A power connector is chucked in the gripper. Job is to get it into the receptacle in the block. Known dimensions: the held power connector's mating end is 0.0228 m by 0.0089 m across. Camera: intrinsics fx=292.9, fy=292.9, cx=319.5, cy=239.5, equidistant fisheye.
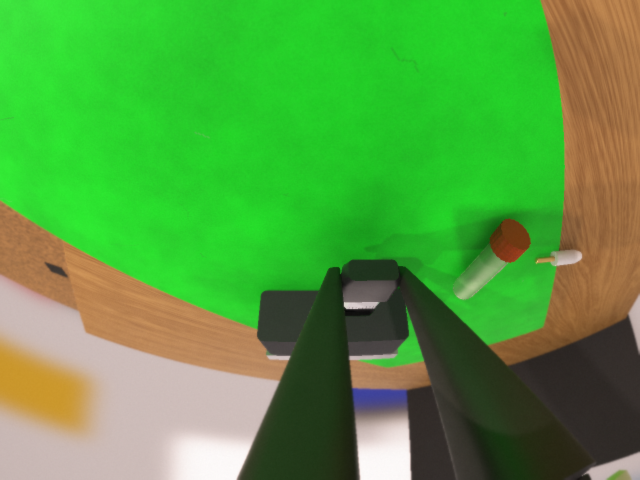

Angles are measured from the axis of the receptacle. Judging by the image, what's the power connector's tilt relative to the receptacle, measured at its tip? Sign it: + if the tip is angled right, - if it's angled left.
-3°

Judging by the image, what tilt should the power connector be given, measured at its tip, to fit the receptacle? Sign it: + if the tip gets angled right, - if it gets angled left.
3°

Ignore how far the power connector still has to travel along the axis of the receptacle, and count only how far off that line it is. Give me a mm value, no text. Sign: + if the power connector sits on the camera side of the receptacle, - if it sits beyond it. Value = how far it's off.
5.5

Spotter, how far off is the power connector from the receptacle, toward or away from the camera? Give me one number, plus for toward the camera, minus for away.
+5.5 mm

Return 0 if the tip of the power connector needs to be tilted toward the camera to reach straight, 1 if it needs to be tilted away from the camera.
0

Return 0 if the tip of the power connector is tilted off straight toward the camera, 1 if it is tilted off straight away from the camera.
1

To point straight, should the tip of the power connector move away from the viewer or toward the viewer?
toward
